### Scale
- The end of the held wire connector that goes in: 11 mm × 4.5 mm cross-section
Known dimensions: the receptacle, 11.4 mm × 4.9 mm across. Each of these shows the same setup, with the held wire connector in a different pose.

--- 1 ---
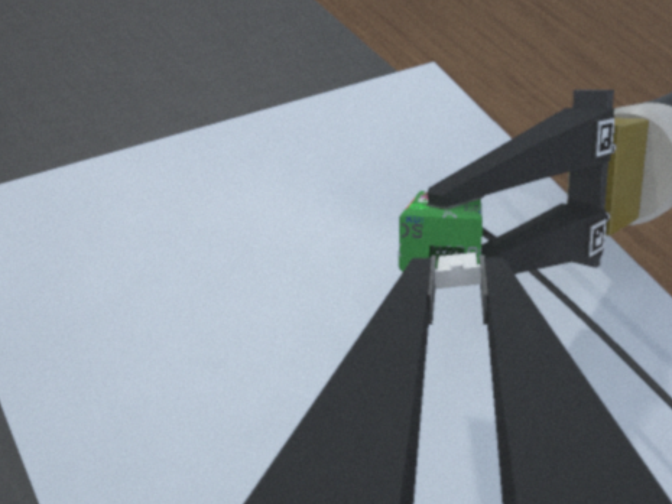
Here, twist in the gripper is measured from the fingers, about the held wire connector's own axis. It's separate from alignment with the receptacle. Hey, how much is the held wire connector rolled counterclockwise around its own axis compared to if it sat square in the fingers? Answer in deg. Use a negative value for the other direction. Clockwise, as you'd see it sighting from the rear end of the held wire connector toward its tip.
6
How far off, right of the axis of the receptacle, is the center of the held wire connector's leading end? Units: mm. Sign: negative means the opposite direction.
3.8
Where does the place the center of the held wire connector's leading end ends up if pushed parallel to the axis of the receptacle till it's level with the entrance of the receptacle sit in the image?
(458, 254)
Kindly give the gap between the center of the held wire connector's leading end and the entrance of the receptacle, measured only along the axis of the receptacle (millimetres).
7.7

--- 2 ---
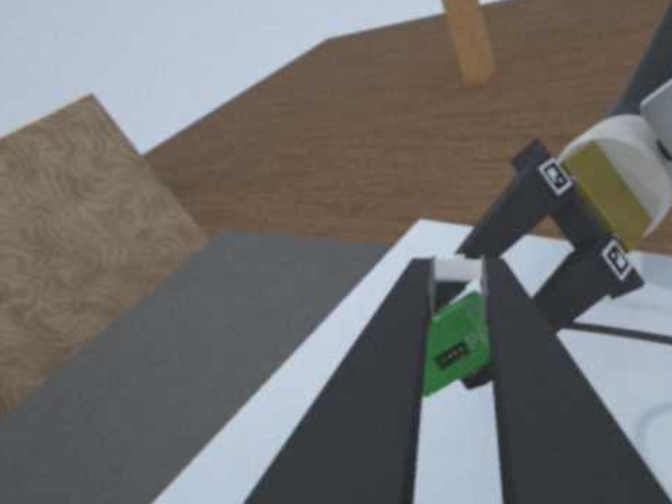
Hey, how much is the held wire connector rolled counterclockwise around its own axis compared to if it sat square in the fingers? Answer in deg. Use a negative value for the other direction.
-1
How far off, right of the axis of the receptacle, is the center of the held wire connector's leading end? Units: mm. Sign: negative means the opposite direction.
1.0
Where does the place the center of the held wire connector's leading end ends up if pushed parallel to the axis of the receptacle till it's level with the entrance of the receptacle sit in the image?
(455, 272)
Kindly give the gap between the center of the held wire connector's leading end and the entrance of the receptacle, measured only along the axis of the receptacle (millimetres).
3.7

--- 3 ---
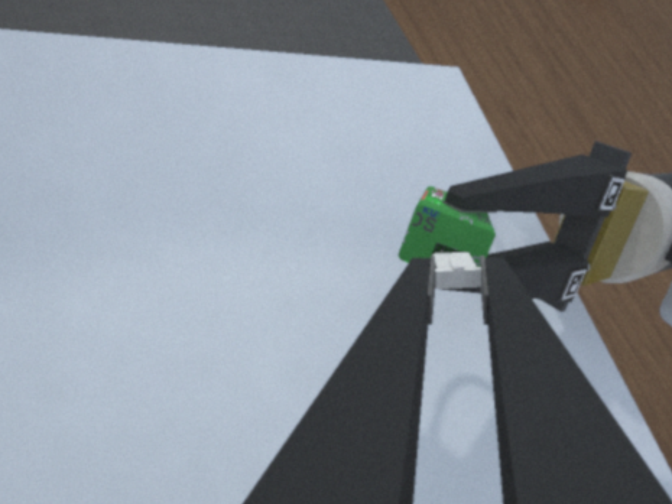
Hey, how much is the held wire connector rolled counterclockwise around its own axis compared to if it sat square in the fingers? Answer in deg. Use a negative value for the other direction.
0
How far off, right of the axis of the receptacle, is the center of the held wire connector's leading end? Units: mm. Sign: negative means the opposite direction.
0.1
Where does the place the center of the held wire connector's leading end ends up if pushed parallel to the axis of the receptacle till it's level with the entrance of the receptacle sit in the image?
(450, 255)
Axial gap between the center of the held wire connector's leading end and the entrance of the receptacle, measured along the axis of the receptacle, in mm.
Can't tell exactly when looking along the axis: about 0 to 15 mm. A look from the side would help.

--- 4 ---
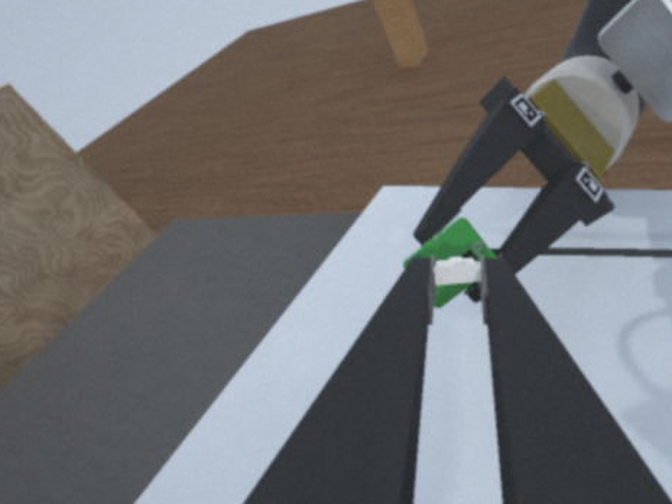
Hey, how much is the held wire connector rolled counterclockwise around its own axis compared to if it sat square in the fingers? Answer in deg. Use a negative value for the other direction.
5
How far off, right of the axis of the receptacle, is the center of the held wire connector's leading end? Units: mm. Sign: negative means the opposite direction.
-1.4
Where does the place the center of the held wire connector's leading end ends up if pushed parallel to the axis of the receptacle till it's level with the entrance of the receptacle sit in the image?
(456, 263)
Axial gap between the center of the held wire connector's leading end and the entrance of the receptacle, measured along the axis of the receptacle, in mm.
Can't tell exactly when looking along the axis: about 6 to 23 mm. A look from the side would help.

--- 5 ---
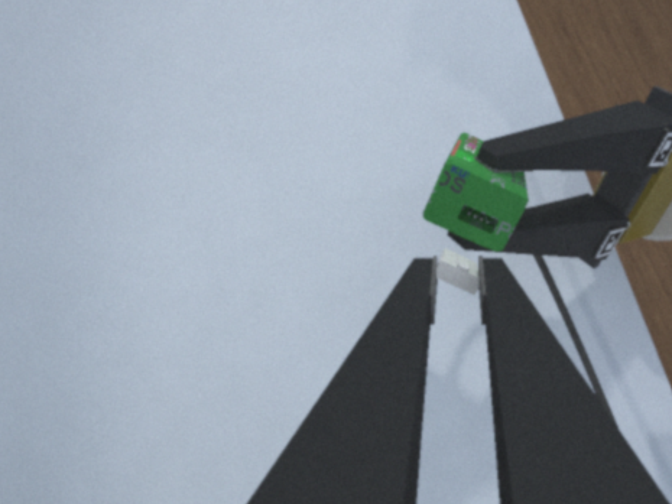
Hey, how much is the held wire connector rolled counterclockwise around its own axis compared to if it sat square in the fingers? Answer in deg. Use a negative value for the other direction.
-26
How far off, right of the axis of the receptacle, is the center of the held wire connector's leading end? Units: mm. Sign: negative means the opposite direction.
-3.4
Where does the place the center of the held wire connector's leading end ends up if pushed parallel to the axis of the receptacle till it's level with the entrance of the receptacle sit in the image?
(458, 260)
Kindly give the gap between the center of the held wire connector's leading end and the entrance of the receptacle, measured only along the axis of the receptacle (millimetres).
1.1

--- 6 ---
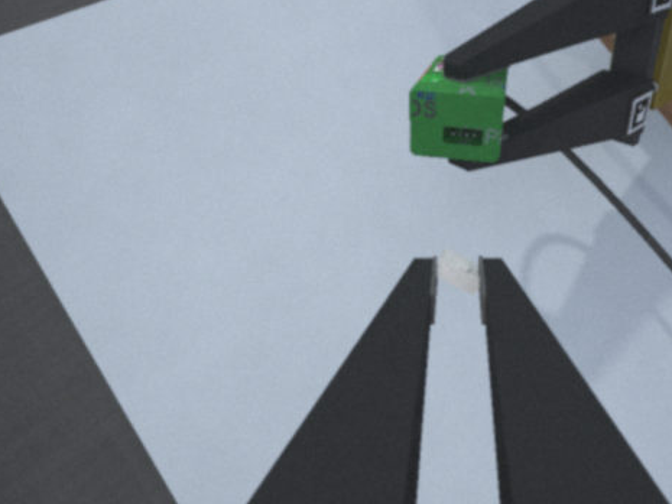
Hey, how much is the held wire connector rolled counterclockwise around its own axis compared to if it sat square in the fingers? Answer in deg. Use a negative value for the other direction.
-27
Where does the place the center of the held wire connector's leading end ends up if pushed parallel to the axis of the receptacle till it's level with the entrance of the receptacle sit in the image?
(462, 241)
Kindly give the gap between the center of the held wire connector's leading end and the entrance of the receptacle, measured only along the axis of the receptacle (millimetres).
11.9

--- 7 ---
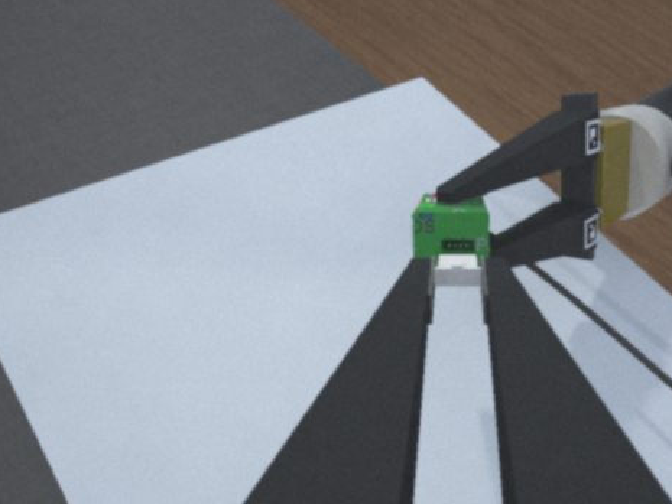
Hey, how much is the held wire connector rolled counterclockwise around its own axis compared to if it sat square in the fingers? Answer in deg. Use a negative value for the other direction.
0
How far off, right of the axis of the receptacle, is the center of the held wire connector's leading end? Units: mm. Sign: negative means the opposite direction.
0.0
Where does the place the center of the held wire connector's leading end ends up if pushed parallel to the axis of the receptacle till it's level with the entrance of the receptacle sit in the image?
(457, 246)
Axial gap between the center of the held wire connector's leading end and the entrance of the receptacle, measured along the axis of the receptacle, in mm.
Can't tell exactly when looking along the axis: about 14 to 31 mm. A look from the side would help.
